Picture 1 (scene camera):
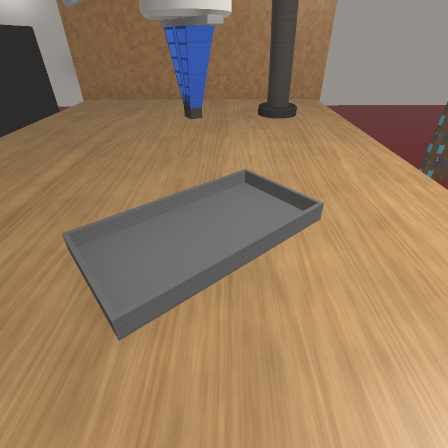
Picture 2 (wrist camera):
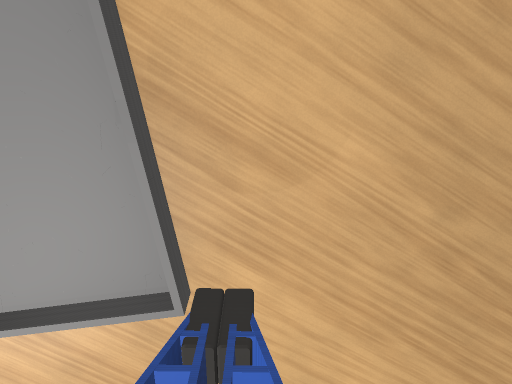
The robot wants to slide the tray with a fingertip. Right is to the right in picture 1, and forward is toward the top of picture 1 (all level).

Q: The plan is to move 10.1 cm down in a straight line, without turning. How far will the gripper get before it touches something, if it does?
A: About 8.1 cm
